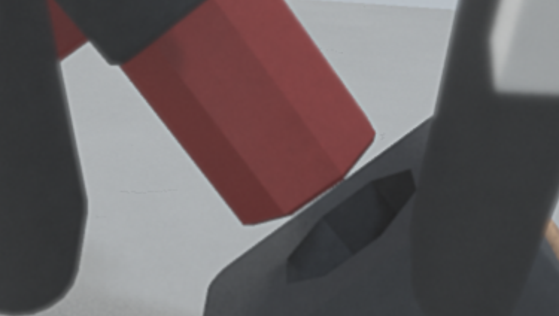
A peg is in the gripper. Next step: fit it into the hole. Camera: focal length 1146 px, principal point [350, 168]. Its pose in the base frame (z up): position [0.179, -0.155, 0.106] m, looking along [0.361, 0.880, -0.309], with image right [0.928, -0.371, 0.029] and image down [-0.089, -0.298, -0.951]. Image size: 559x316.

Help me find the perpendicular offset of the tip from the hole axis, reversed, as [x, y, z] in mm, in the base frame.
[0.0, 1.3, -0.3]
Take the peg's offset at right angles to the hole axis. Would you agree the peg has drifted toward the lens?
Yes
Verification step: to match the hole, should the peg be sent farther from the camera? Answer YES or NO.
YES
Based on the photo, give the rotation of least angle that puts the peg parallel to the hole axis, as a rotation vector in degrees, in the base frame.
[-2, -2, -1]
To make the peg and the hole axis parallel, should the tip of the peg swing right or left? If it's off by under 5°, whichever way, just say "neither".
neither
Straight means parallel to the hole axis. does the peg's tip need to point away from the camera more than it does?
no
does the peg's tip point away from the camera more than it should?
yes
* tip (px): [310, 175]
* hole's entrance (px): [349, 225]
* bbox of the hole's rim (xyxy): [286, 170, 416, 283]
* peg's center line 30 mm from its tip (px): [196, 21]
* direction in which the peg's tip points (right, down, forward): [0.56, 0.77, 0.31]
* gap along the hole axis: 11.0 mm
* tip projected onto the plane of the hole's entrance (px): [352, 226]
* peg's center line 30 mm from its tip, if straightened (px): [189, 26]
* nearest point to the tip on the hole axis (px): [307, 174]
